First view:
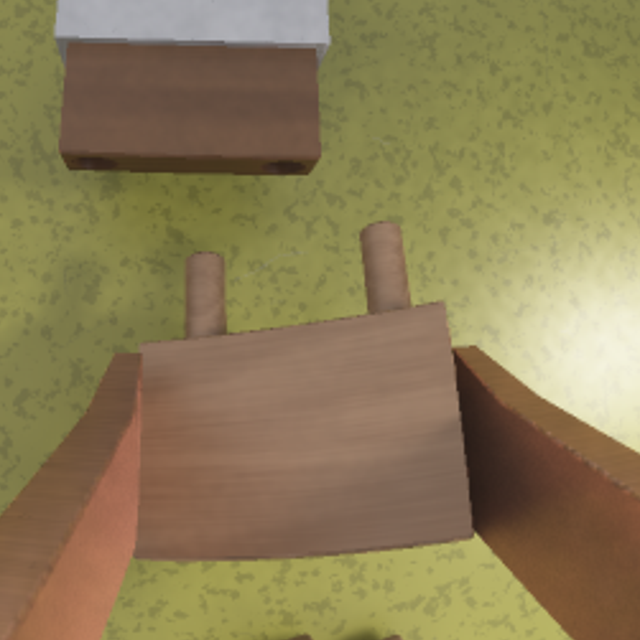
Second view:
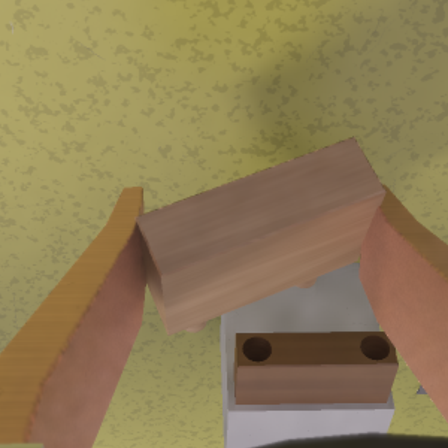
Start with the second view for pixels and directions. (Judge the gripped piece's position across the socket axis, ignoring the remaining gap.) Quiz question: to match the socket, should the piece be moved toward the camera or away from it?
Toward it

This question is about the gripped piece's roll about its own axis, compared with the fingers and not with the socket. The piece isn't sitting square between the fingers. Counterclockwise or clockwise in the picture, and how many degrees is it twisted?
Counterclockwise, 21.7°

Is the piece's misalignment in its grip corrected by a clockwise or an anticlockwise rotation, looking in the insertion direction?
Clockwise

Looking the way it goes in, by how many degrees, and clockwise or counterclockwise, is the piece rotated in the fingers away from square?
It's rotated 21.7° counterclockwise away from square.

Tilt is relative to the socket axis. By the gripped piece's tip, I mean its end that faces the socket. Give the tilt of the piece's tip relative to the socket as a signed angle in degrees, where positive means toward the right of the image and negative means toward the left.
-2.4°

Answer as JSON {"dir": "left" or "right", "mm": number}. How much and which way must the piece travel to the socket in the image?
{"dir": "right", "mm": 18}

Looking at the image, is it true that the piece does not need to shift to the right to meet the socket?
No

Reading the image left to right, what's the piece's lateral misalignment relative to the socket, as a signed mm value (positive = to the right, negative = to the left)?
-18 mm

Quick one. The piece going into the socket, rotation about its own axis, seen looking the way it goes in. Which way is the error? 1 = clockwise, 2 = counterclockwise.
2

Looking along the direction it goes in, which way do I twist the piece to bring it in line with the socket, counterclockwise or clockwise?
Twist it 21.7° clockwise.

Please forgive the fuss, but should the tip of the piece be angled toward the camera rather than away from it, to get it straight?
Yes
